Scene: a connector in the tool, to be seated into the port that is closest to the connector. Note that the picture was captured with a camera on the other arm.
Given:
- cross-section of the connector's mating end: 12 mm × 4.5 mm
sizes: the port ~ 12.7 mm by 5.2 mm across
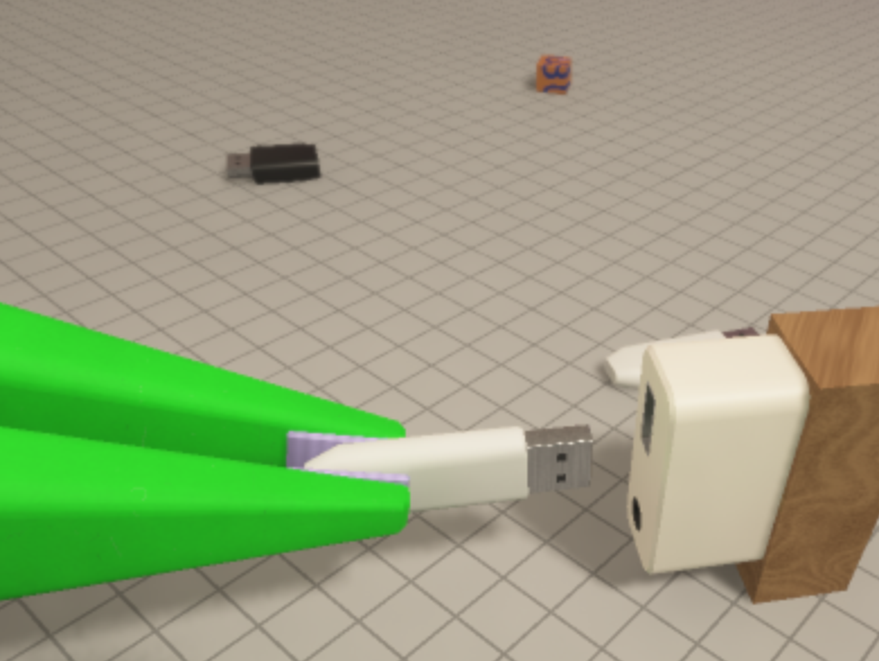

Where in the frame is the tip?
(589, 456)
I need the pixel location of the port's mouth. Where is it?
(648, 419)
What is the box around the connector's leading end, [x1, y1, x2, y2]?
[586, 423, 593, 487]
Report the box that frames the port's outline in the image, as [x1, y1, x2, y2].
[641, 382, 655, 454]
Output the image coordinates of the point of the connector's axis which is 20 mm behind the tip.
(480, 468)
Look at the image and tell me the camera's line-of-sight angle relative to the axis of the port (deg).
75
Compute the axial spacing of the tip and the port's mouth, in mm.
11.2
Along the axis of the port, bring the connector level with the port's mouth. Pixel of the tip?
(648, 449)
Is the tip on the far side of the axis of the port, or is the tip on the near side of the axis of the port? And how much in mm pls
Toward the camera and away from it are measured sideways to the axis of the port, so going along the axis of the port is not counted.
2.0 mm to the far side
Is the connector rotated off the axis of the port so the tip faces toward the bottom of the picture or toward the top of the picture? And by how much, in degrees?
0°
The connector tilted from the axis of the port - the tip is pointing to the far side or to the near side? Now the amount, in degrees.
0°
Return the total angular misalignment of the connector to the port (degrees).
0
